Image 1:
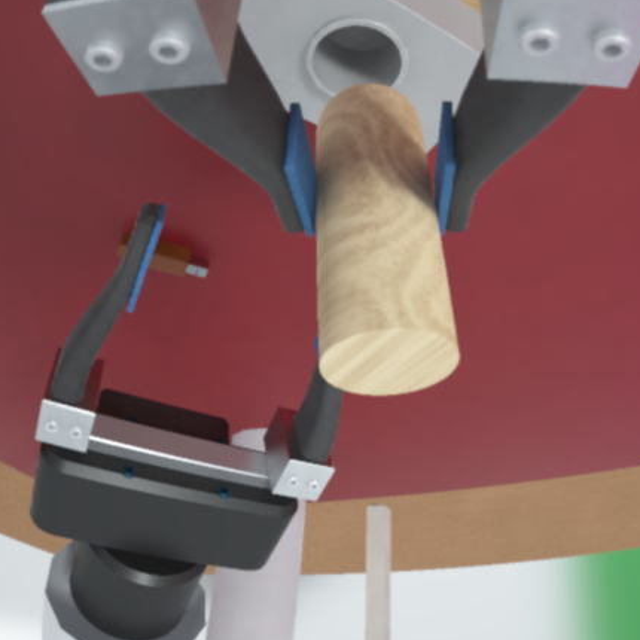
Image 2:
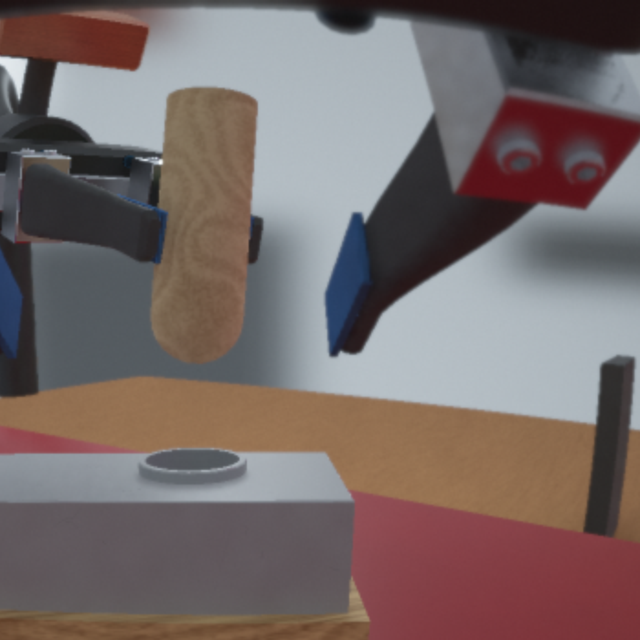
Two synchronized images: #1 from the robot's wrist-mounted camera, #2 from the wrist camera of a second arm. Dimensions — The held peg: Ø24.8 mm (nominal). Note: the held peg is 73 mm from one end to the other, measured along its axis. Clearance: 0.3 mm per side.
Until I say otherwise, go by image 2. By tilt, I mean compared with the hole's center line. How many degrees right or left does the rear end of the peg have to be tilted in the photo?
5° left.
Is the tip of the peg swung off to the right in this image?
No.
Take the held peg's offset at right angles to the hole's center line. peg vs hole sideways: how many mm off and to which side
0.9 mm, right
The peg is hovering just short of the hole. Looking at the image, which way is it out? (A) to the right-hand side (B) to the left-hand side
A
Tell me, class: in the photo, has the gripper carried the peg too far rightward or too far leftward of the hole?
It has carried it too far rightward.
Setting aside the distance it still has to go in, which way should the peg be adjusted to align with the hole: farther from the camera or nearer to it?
Nearer
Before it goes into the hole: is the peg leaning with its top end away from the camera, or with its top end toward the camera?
away
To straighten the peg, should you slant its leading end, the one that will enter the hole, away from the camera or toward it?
away
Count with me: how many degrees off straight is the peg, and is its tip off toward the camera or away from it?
2 degrees, toward the camera.
